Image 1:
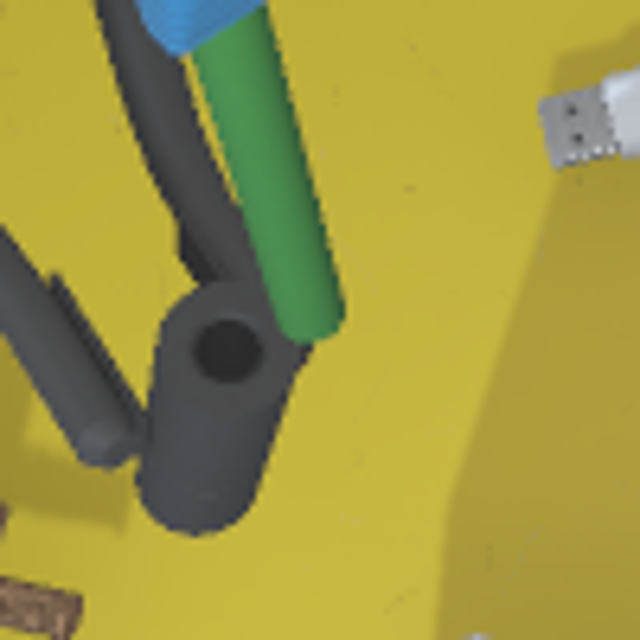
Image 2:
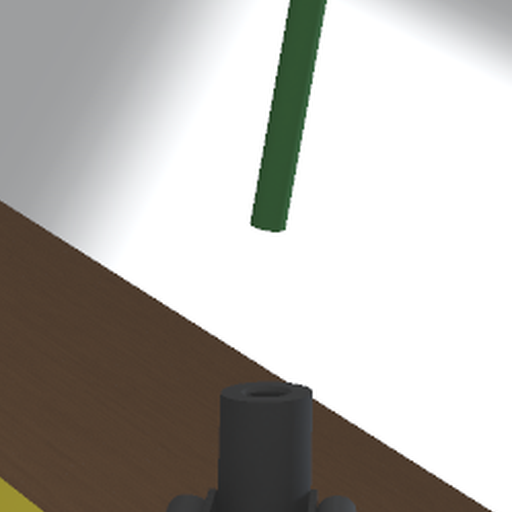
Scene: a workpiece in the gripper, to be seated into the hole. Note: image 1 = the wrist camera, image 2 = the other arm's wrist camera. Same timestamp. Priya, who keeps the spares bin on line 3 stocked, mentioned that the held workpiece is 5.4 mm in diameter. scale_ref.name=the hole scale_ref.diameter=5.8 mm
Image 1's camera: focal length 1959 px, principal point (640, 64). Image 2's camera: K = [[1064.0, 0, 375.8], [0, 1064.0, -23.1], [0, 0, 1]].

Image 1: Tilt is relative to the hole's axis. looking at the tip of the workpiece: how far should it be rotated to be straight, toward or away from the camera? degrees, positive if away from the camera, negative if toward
+2°

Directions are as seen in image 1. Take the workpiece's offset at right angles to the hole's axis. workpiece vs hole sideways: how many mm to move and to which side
5.8 mm, left

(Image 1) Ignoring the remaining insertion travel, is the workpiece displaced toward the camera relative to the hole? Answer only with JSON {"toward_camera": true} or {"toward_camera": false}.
{"toward_camera": true}

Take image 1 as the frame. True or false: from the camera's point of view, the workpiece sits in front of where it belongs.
True

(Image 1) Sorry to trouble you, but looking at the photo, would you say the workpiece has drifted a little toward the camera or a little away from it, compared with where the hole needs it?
toward

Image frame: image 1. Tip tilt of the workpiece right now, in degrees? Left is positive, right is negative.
-16°
